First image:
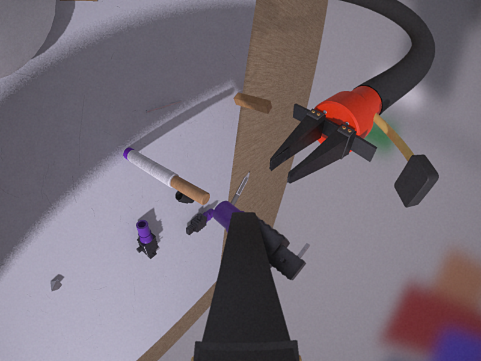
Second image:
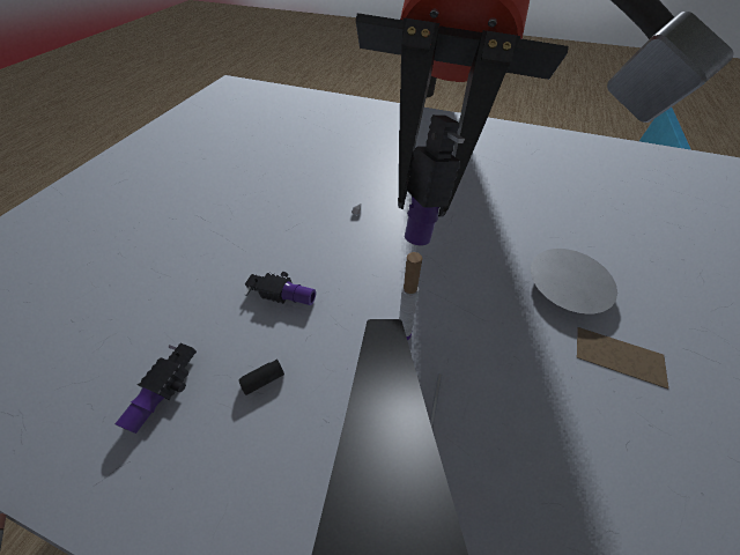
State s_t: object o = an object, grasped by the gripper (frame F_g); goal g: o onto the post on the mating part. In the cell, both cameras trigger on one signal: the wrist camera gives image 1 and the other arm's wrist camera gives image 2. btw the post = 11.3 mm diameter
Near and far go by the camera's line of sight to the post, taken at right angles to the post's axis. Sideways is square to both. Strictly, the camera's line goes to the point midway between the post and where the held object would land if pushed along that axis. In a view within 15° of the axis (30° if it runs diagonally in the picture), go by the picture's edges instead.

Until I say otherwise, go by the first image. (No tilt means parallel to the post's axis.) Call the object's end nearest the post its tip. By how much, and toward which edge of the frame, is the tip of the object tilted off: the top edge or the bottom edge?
9° toward the top edge
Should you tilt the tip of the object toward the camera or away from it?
toward
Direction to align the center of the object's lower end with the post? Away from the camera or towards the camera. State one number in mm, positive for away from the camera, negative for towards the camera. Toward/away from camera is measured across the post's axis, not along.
+1
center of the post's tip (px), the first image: x=206, y=199
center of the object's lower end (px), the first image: x=221, y=210
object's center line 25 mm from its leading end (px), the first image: x=243, y=228
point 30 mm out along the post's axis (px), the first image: x=236, y=216
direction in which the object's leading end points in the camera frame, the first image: [-0.67, -0.44, 0.59]
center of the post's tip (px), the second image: x=414, y=257
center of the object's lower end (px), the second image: x=417, y=238
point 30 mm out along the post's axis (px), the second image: x=418, y=226
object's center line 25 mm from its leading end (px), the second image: x=425, y=204
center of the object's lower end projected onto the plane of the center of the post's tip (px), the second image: x=415, y=255
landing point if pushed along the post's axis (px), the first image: x=204, y=200
